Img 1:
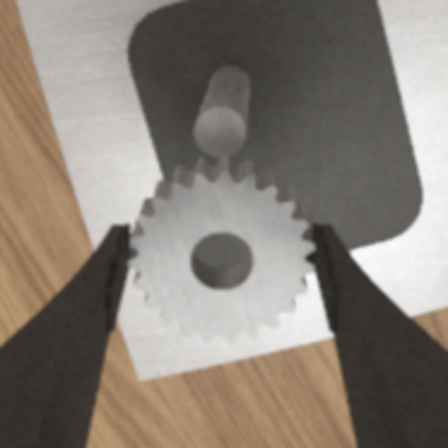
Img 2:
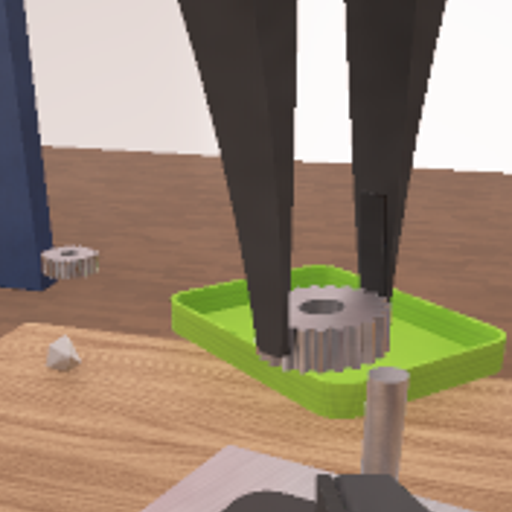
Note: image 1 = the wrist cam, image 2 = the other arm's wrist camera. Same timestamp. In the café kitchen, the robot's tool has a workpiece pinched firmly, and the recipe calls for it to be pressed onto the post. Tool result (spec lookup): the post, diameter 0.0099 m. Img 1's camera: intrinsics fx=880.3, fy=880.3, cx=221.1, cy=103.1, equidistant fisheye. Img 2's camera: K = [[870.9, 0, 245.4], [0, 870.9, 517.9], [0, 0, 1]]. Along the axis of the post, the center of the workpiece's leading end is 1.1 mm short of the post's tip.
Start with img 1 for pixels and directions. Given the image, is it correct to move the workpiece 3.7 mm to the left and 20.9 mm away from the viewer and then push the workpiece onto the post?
Not yet. That move goes the wrong way. Tilt the workpiece's back end 3 degrees to the left, pivoting on its leading end. Move the workpiece 3.7 mm to the left and 20.9 mm toward the viewer. Then guide it straight on.
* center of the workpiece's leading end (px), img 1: (221, 240)
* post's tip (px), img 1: (220, 132)
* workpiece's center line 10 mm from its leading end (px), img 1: (221, 260)
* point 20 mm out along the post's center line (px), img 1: (214, 157)
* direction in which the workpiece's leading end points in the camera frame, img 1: [0.00, -0.21, 0.98]
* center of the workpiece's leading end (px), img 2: (322, 347)
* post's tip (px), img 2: (388, 374)
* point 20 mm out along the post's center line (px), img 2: (396, 293)
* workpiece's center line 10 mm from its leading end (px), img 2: (321, 309)
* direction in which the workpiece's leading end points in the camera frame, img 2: [0.06, 0.84, 0.54]
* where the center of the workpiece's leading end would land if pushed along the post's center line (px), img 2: (322, 351)
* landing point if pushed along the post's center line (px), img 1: (222, 238)
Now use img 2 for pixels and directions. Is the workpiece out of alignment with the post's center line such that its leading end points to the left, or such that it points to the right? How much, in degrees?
3 degrees right
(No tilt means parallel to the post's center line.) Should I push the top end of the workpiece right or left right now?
Right
